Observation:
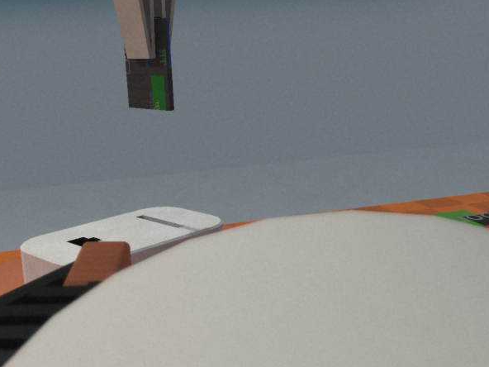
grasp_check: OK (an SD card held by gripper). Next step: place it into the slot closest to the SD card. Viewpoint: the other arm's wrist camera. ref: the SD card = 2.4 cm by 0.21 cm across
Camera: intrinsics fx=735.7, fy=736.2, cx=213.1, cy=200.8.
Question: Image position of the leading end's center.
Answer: (151, 108)

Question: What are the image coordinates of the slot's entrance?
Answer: (159, 221)

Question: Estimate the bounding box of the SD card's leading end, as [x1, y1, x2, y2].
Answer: [128, 107, 174, 111]

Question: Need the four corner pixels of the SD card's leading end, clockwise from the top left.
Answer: (128, 107), (133, 107), (174, 110), (169, 111)

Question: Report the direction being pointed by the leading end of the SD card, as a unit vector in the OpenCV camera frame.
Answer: [0.05, 0.97, 0.24]

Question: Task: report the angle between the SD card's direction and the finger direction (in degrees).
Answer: 0 degrees

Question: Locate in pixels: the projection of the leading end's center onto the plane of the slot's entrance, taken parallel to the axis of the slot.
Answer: (158, 221)

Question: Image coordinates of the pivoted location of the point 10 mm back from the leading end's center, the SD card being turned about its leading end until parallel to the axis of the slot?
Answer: (149, 81)

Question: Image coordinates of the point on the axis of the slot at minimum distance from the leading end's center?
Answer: (152, 109)

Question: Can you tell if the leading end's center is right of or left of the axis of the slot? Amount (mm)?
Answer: Left, 0.5 mm

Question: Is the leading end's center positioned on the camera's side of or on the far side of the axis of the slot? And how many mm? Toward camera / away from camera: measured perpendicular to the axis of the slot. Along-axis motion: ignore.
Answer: Far side, 0.6 mm
